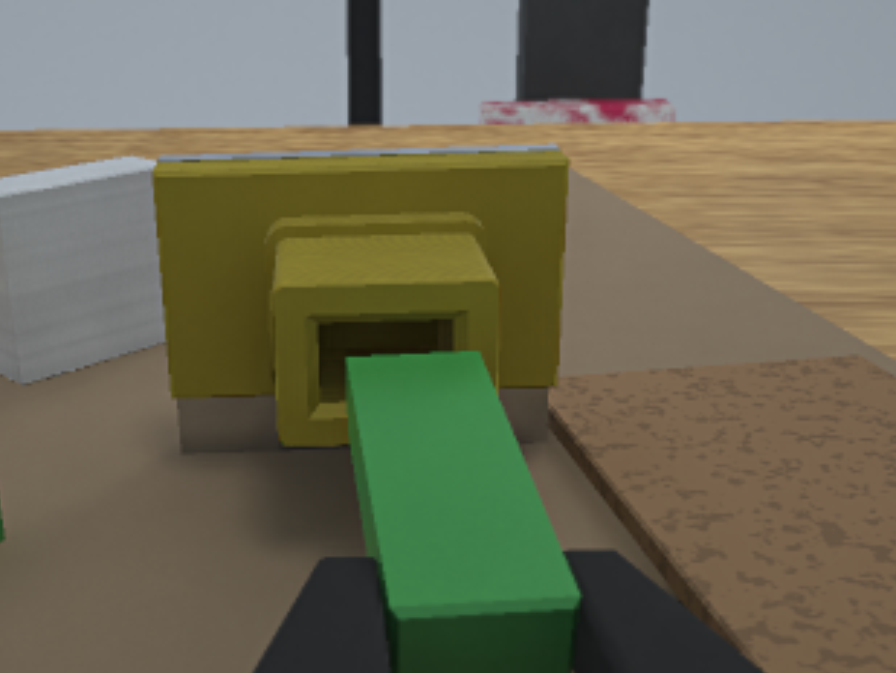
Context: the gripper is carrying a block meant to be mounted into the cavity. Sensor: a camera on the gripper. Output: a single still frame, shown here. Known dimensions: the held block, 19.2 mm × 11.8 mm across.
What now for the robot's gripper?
Swing the block's rear end 6 deg toward the camera, pivoting on its leading end. Shift the block 3.0 mm left and 2.9 mm toward the camera. Then push it straight in.

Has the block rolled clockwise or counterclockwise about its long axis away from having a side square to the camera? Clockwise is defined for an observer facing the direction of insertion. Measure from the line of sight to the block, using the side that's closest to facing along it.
clockwise

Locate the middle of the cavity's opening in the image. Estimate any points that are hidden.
x=387, y=365

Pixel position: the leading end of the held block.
x=411, y=387

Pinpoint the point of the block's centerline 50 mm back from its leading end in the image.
x=470, y=602

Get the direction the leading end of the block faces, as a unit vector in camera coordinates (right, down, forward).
[-0.06, -0.46, 0.88]

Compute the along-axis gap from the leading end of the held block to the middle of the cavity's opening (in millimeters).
3.1 mm

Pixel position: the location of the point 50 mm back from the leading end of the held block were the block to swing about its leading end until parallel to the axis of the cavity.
x=449, y=562

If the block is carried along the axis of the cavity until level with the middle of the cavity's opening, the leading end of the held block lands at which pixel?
x=409, y=379
